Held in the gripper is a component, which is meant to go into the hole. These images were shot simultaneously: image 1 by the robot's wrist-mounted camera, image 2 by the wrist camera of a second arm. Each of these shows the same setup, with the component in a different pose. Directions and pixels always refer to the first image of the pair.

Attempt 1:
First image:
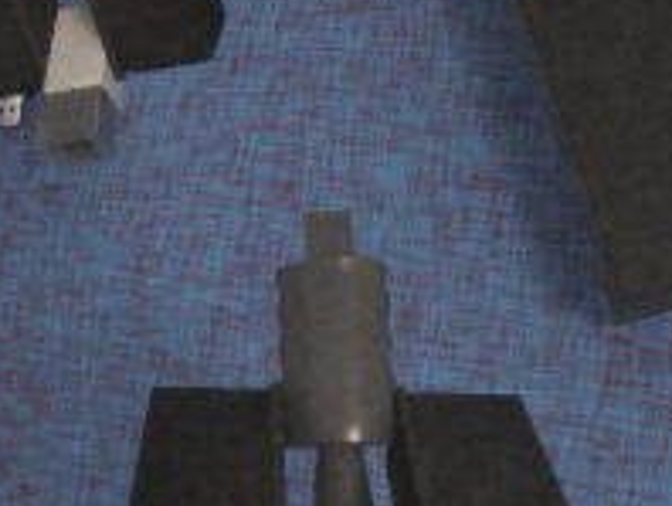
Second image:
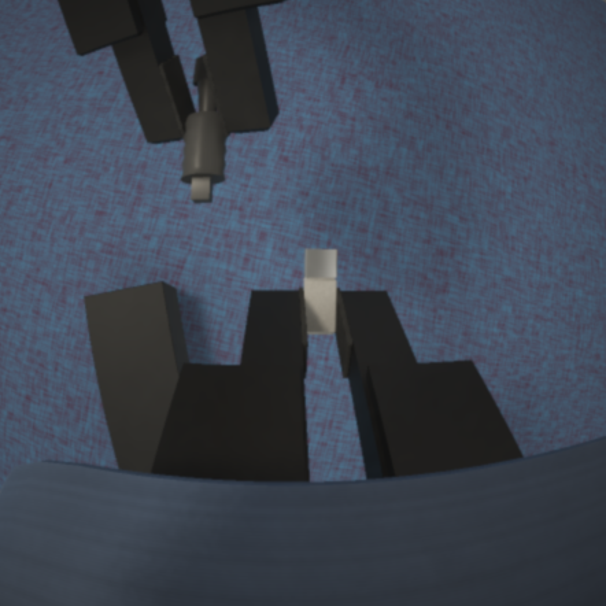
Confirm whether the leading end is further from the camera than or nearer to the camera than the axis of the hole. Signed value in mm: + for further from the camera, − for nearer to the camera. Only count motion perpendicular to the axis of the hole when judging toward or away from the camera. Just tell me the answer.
-11

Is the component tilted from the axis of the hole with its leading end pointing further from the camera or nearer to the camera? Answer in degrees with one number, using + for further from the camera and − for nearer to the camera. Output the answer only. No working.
-9

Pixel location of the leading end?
x=328, y=216

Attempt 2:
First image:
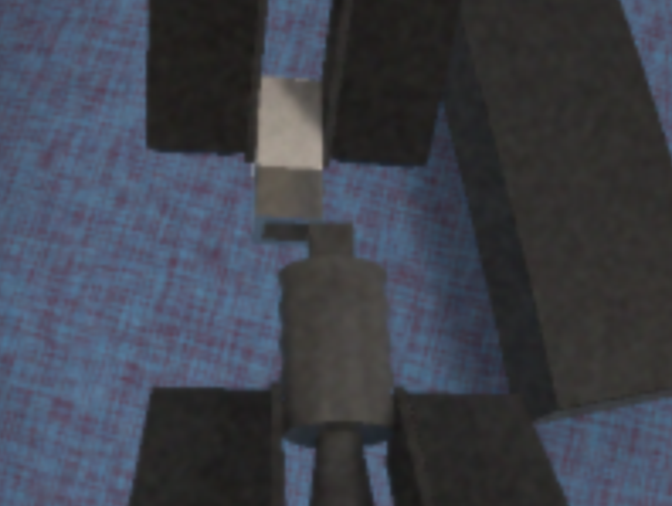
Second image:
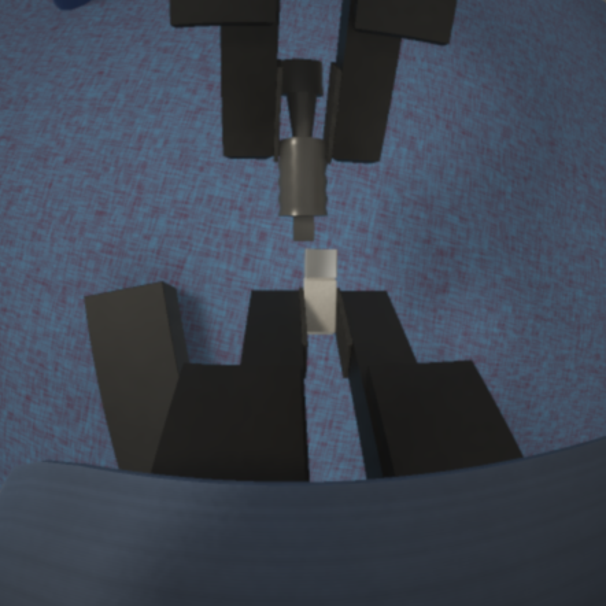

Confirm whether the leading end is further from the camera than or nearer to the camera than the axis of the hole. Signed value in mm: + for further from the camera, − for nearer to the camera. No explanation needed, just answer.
-4

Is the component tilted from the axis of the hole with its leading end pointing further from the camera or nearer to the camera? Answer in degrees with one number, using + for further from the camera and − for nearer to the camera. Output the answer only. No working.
2

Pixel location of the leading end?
x=330, y=230
